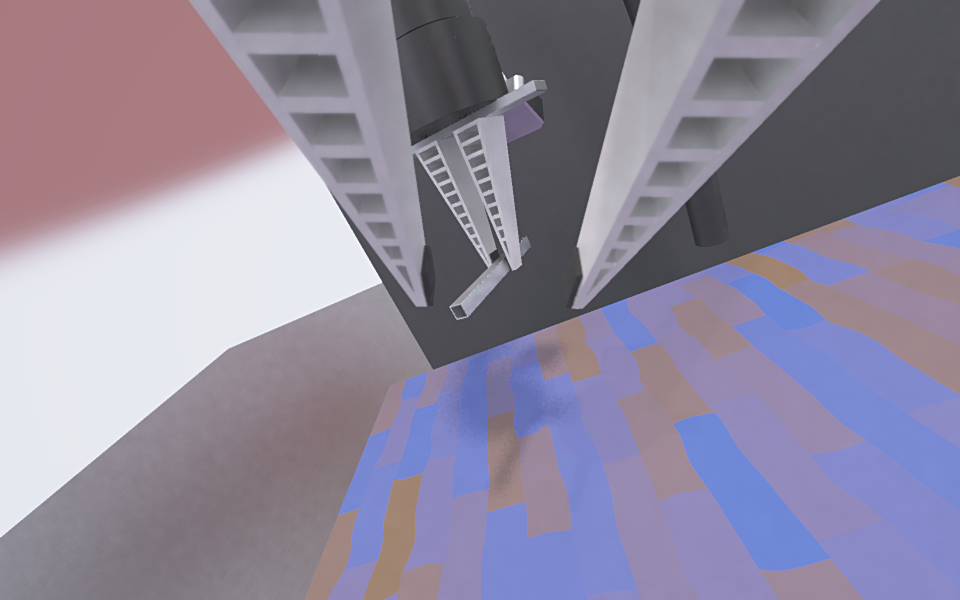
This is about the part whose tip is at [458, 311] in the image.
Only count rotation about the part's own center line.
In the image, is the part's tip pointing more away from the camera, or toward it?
toward
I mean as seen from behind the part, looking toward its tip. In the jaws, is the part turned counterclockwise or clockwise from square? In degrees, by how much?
clockwise, 5°
